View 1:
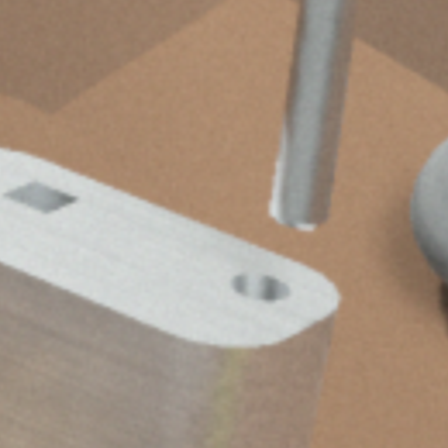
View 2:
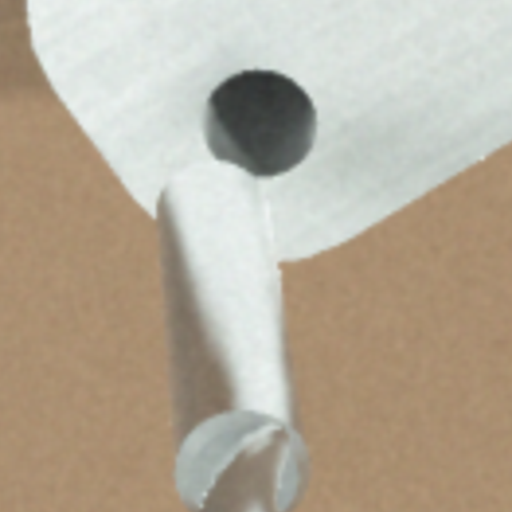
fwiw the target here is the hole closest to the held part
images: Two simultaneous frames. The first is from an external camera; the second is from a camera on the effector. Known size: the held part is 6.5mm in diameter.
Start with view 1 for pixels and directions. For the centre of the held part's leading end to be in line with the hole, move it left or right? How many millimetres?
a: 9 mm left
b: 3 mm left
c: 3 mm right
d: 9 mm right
b

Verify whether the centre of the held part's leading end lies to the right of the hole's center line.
Yes

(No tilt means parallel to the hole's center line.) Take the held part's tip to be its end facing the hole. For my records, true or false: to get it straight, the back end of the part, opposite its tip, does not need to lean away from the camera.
True

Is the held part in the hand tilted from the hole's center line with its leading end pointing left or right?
Right

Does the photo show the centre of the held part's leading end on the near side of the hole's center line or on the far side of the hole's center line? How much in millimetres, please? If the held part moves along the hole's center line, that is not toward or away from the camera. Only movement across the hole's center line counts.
1 mm to the near side
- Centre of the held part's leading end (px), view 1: (298, 220)
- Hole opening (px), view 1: (260, 287)
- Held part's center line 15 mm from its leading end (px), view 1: (316, 92)
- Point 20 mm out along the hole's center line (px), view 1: (290, 124)
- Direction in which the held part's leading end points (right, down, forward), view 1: [-0.16, 0.96, 0.24]
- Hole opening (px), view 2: (259, 124)
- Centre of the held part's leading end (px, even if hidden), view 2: (211, 209)
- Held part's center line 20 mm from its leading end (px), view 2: (228, 352)
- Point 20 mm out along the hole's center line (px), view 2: (248, 250)
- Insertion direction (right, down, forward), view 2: [0.05, -0.37, 0.93]
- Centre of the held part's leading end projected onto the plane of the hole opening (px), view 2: (218, 152)
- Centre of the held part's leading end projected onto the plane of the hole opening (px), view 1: (284, 296)
